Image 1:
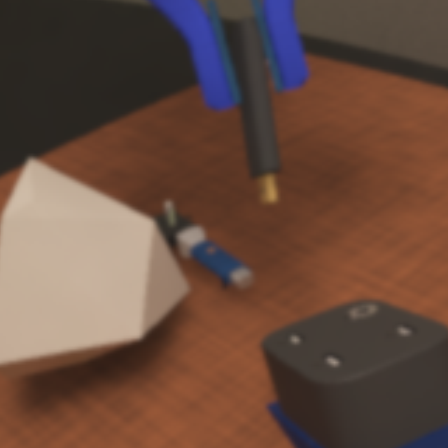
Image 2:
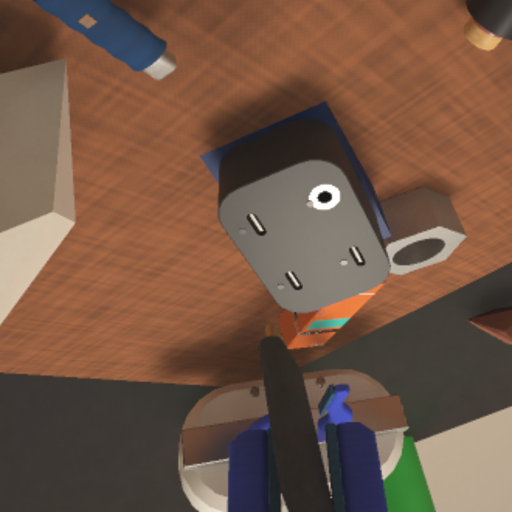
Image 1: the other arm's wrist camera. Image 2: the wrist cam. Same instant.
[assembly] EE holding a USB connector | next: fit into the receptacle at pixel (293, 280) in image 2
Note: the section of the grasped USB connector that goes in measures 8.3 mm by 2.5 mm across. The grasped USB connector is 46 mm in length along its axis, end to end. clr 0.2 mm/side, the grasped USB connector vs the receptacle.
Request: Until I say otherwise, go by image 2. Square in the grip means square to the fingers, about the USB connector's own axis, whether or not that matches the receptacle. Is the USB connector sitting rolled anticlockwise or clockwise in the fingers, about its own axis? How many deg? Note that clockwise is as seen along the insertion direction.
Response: Anticlockwise, 21°
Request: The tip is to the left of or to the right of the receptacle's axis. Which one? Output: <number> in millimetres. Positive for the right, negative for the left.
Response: -5.8
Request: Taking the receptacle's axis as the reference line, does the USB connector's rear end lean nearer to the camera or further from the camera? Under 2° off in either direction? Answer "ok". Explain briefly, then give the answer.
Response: Tip at [276, 337]
30 mm back along its center line: [298, 450]
If it were straight, that would be at [285, 469]
The difference has a component of 15.0 px nearer to the camera
At about 2.97 px/mm, that's 15.0 / 2.97 = 5.1 mm
Its rear end leans asin(5.1 / 30) = 10° that way, so its tip points further from the camera
So: Nearer
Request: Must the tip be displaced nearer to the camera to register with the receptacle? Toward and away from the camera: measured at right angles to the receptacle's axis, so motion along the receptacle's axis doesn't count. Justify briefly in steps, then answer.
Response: Image 2: tip at [276, 337], receptacle at [293, 280]
Image 1: tip at [270, 202], receptacle at [332, 358]
Let g be the gap along the axis, d the offset away from image 2's camera, and s the offset to the right in image 2
s ≈ -5.8 mm
In image 2 it looks 11.7 mm out along the axis: 0.72 g + 0.69 d + 0.02 s = 11.7
In image 1 it looks 40.9 mm out along the axis: 0.94 g - 0.34 d - 0.01 s = 40.9
Solving: g = 36.0 mm, d = -20.5 mm
So: No
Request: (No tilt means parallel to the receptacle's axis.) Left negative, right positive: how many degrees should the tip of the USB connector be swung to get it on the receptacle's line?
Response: 5°
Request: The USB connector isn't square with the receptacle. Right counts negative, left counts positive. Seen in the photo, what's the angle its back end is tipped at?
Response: -5°
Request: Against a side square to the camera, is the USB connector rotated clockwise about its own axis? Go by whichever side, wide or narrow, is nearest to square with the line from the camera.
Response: No
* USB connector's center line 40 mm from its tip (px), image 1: [247, 45]
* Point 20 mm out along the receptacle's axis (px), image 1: [310, 278]
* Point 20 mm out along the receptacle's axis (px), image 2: [300, 335]
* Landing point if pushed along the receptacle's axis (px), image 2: [268, 230]
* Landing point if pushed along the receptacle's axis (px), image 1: [306, 337]
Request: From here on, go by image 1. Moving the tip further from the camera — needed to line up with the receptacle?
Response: No
